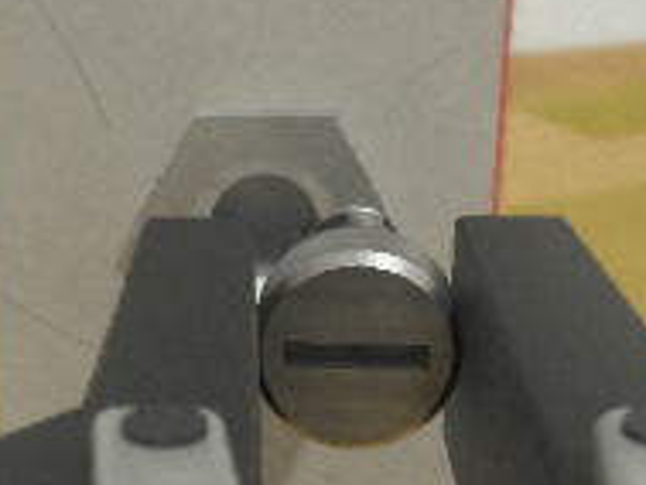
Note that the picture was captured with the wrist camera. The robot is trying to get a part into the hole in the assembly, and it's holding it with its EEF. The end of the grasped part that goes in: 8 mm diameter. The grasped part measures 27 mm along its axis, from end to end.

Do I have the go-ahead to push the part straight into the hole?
Not yet. Shift the part 0.78 cm left and 0.09 cm to the near side. Then guide it straight in.
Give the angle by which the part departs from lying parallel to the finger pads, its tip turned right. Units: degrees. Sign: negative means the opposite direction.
3
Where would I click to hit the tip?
x=354, y=249
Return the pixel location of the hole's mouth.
x=263, y=231
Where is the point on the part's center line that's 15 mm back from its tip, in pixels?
x=355, y=304
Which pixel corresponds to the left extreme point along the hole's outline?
x=209, y=229
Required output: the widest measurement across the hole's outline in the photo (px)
110 px
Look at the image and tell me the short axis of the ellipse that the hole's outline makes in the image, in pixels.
106 px
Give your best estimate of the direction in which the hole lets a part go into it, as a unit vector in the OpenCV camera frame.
[0.11, -0.41, 0.90]
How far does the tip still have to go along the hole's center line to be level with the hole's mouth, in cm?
0.12 cm
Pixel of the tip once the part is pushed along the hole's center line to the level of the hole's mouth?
x=353, y=245
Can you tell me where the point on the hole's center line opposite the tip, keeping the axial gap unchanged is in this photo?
x=263, y=235
